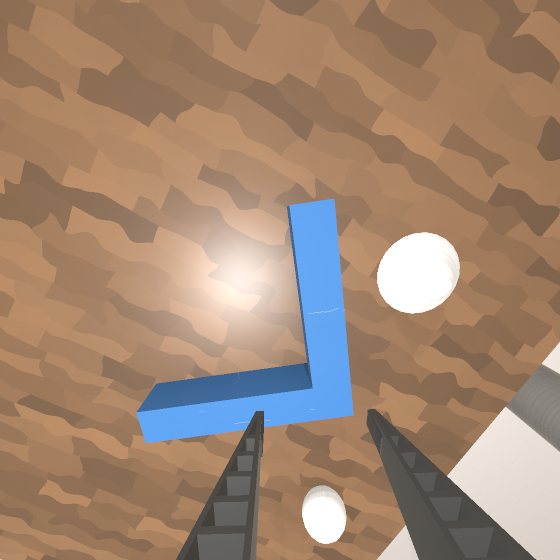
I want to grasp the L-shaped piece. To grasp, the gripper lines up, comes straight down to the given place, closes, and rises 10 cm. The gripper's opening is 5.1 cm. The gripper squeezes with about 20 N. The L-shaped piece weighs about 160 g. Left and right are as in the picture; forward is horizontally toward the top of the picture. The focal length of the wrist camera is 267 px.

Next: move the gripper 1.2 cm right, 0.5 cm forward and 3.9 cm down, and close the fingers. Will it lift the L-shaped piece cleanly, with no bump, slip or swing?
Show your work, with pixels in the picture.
Open fingertips: (285, 365) and (365, 364)
Their height above the table: 2.6 cm
Way in: clear.
The fingers overlap it by 0.4 cm from their tips.
Width at the pads: 2.4 cm
Once gripped, the pads press on it about 5° from head-on.
Weight: about 160 g
Center of mass: (278, 354), 3.2 cm horizontally from the middle of where it's gripped
The pads can hold that.
Answer: Yes

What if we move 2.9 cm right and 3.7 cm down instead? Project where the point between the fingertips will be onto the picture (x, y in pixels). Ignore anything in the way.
(352, 373)

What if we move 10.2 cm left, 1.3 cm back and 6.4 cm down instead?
(162, 370)
